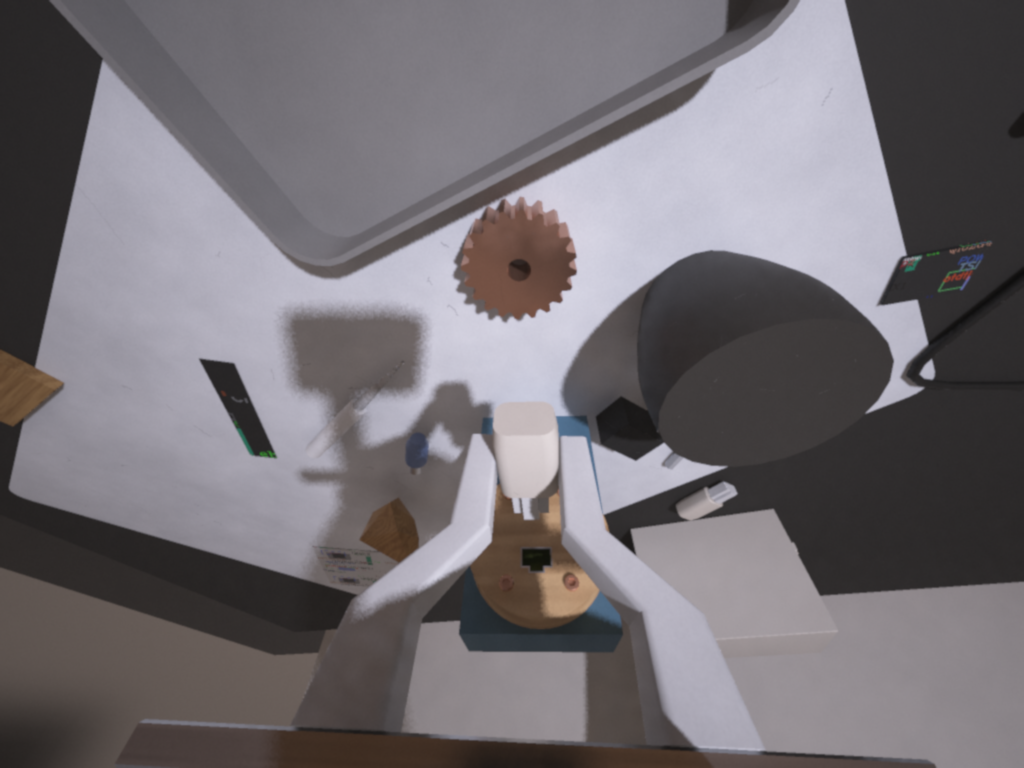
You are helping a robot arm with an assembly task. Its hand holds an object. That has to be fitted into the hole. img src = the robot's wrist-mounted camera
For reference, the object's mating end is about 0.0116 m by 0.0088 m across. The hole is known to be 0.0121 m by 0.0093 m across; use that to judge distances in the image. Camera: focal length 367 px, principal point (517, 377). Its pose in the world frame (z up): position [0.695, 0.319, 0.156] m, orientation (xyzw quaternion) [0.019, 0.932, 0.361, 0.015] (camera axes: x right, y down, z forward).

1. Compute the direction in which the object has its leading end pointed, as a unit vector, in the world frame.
[-0.03, 1.00, 0.00]
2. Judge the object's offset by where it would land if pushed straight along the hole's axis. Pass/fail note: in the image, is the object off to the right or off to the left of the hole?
Off to the left
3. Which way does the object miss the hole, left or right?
left
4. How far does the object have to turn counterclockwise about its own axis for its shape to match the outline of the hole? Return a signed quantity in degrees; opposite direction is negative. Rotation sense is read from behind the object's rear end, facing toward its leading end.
1
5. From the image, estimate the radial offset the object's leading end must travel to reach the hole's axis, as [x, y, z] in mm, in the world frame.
[-1.0, 0.0, 0.2]
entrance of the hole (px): (536, 557)
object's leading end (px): (531, 504)
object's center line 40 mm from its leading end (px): (525, 429)
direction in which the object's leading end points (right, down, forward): [0.07, 0.74, 0.67]
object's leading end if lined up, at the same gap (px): (534, 504)
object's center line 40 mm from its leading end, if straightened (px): (528, 428)
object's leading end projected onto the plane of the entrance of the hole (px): (534, 556)
